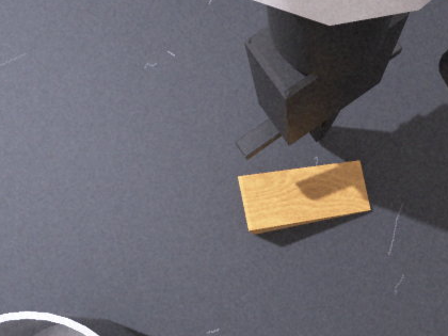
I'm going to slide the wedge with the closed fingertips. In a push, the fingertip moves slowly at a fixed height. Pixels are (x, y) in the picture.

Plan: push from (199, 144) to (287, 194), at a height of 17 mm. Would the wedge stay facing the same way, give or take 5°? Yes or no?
No
